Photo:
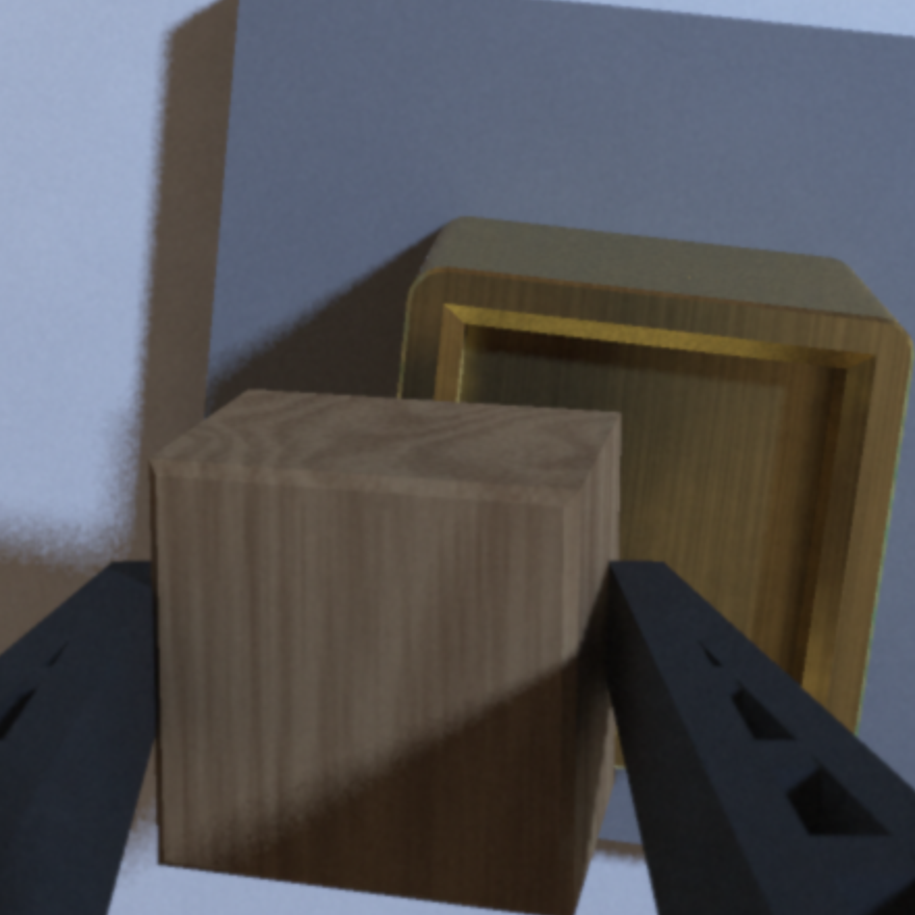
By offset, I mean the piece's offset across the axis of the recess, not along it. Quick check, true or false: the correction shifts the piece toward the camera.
True

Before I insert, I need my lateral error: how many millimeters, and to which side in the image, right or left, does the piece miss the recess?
17.2 mm, left

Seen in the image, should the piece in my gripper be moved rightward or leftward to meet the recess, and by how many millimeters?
Rightward, 17.2 mm

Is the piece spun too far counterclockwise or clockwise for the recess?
Counterclockwise

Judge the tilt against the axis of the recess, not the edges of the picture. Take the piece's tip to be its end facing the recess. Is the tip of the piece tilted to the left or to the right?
The tip is tilted to the right.
